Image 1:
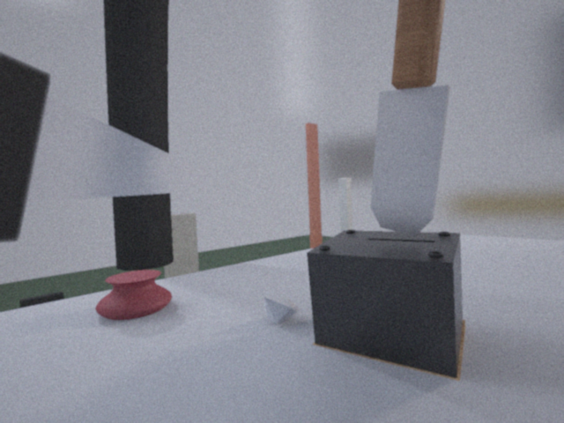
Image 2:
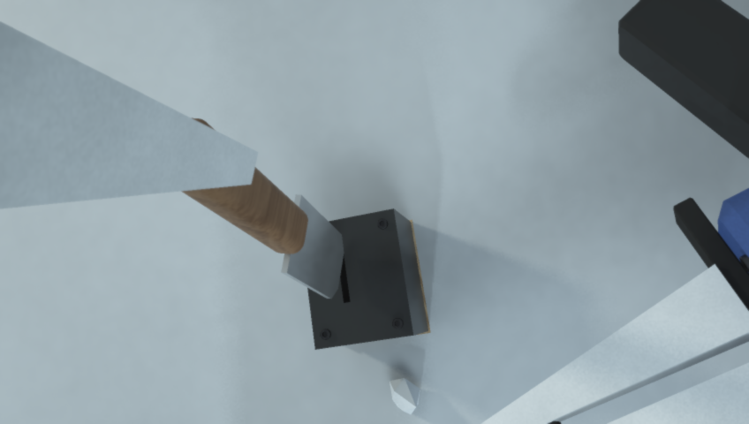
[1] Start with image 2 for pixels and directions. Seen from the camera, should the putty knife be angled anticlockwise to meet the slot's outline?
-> Yes
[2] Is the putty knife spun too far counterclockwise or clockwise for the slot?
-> Clockwise
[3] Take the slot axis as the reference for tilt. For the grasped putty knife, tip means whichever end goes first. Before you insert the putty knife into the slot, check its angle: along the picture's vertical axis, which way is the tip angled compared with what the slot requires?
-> Down
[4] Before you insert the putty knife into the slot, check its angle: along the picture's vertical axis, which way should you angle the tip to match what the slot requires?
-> Up
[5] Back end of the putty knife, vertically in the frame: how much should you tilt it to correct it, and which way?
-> 9°, down
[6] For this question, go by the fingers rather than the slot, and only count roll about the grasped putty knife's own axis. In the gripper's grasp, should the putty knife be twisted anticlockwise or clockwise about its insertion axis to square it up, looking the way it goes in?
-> Clockwise
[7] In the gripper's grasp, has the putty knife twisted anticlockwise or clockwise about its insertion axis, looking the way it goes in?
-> Anticlockwise
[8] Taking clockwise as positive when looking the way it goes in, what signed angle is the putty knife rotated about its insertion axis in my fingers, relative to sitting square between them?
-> -9°
